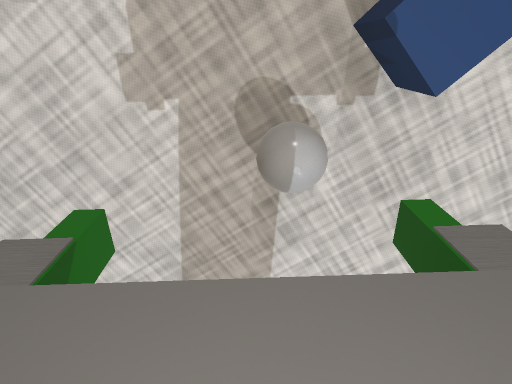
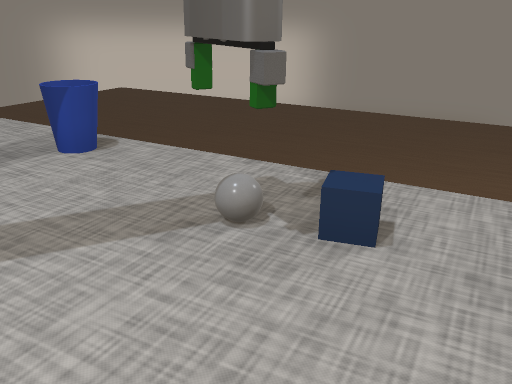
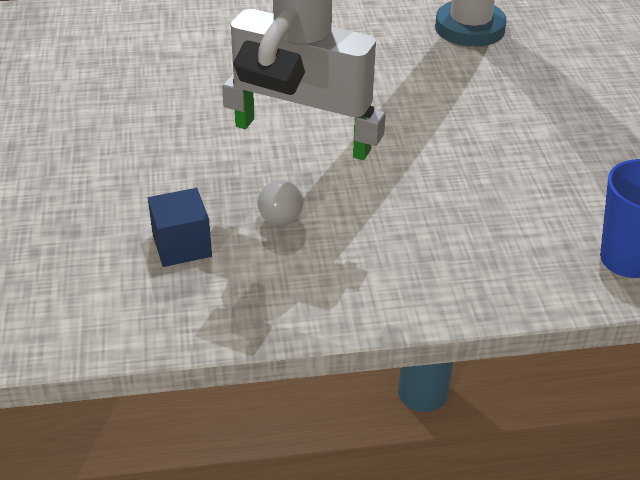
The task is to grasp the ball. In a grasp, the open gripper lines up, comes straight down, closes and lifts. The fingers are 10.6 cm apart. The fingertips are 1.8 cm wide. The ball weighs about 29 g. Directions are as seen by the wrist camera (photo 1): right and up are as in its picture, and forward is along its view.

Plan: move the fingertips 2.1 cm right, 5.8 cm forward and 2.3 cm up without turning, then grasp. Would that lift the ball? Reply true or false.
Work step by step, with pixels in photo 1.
Open fingertips: (198, 176) and (386, 170)
Their height above the table: 4.8 cm
Way in: clear.
Between the pads: nothing. They close 0.3 cm short of it.
Answer: false
